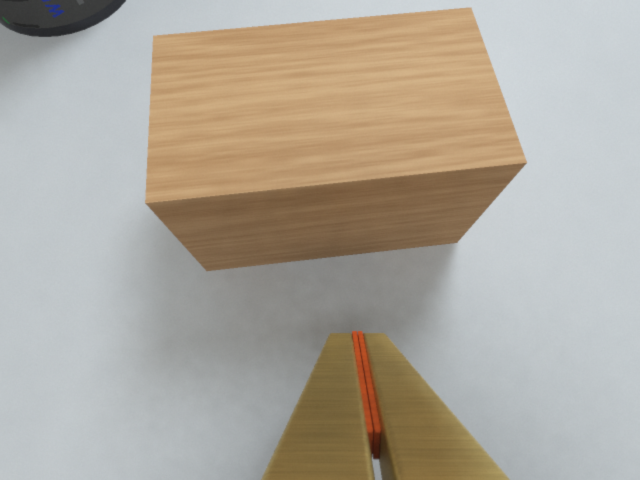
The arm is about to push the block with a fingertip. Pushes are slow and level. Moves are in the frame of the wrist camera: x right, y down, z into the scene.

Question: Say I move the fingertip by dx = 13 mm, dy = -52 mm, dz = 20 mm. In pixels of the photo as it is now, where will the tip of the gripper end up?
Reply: (391, 171)

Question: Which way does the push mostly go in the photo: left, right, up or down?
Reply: up

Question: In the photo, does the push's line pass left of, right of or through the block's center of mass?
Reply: Right of it

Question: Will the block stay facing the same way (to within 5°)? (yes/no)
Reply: no
